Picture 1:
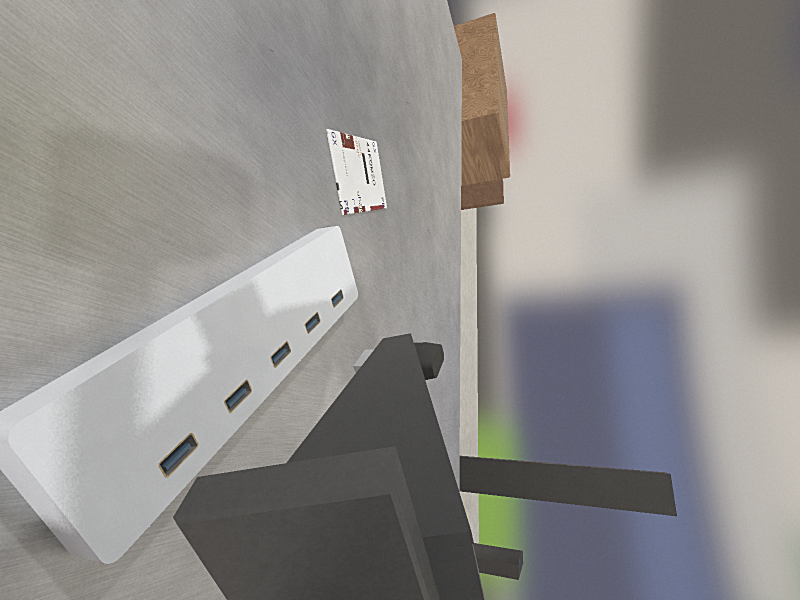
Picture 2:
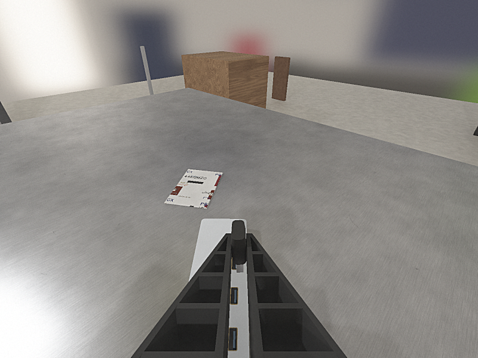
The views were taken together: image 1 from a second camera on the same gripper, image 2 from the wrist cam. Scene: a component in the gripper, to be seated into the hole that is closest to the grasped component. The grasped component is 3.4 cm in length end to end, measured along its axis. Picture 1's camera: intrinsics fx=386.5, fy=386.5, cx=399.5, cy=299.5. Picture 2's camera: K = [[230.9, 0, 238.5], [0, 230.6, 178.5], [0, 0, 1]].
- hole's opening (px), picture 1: (281, 354)
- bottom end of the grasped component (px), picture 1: (360, 362)
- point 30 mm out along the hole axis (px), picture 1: (340, 353)
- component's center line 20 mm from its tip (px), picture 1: (405, 361)
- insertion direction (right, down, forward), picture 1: [-0.93, 0.06, 0.36]
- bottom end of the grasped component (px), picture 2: (239, 264)
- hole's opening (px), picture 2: (234, 295)
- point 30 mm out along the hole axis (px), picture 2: (233, 271)
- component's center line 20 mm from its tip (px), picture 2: (238, 244)
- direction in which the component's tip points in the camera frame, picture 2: [0.03, 0.81, 0.58]
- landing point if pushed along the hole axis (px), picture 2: (239, 296)
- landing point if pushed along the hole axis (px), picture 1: (283, 362)
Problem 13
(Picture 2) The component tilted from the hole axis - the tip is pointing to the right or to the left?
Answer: right
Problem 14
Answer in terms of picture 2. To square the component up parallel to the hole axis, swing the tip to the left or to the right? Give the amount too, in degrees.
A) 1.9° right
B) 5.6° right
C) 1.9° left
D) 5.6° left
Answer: C
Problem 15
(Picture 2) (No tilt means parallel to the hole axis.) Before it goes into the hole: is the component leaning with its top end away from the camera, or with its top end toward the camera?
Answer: toward
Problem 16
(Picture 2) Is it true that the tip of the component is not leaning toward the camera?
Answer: Yes
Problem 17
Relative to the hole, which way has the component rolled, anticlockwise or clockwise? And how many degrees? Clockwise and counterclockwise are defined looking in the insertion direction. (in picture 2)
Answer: 0.7° anticlockwise
